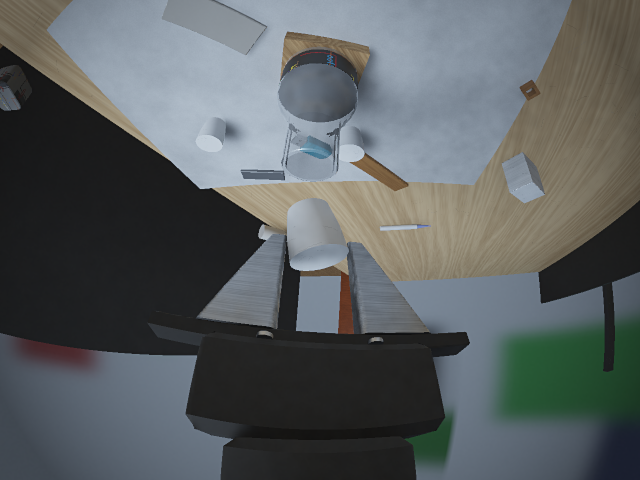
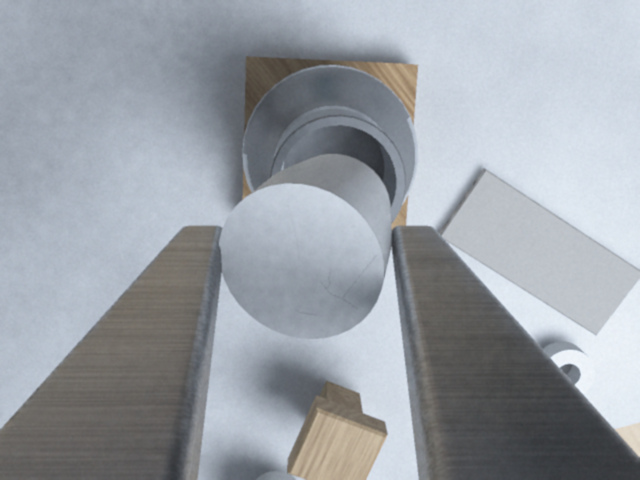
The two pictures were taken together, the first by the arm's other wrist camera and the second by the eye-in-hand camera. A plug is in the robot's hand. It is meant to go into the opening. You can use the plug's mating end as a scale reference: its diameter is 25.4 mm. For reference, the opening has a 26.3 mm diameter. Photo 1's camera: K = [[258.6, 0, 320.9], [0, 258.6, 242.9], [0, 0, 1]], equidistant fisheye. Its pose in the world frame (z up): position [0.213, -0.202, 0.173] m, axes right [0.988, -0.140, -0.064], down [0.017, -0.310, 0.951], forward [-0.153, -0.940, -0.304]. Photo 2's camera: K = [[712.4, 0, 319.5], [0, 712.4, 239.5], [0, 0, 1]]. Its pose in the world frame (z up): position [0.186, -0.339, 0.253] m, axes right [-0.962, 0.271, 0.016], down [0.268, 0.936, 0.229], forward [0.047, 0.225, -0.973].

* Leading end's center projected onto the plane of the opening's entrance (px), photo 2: x=331, y=185
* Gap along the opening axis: 26.3 mm
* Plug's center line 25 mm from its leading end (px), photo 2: x=300, y=262
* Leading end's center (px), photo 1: x=308, y=211
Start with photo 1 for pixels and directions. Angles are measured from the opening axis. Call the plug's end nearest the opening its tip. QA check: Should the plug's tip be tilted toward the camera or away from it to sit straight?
The tip should be tilted 10° toward the camera.
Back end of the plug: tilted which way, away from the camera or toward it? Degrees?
Toward the camera, 10°
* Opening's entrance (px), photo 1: x=309, y=166
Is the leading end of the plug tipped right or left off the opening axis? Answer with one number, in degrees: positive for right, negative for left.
-16
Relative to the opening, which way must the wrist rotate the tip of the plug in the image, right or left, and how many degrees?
Right, 16 degrees
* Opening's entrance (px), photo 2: x=338, y=184
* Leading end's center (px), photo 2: x=335, y=206
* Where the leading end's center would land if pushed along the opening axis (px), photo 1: x=312, y=166
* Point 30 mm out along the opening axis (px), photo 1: x=304, y=218
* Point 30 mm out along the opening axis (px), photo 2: x=344, y=209
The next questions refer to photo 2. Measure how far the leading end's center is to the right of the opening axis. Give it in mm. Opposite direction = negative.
-1.5
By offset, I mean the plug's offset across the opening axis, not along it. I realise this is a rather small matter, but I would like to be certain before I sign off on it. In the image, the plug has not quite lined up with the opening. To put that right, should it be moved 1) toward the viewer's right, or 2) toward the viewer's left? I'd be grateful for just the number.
1
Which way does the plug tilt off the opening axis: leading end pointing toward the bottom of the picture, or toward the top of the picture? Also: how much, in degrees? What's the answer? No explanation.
Up, 10°
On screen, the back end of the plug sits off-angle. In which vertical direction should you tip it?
Up
